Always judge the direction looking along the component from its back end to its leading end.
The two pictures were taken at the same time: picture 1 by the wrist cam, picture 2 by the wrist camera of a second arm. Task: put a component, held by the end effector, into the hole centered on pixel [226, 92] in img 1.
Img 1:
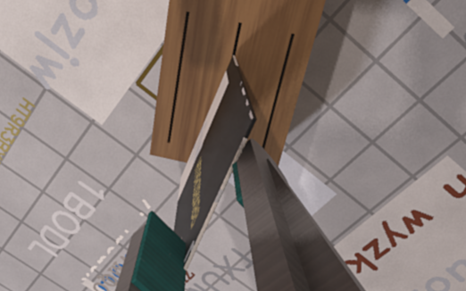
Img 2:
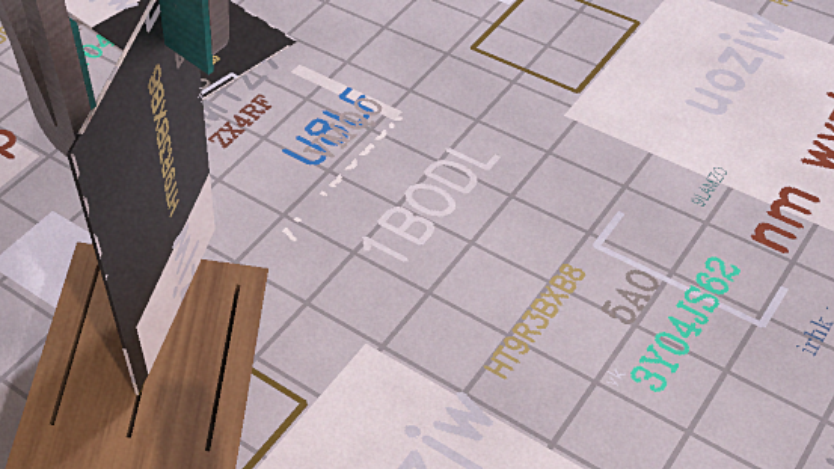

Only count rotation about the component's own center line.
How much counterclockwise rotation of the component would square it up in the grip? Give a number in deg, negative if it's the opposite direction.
-27
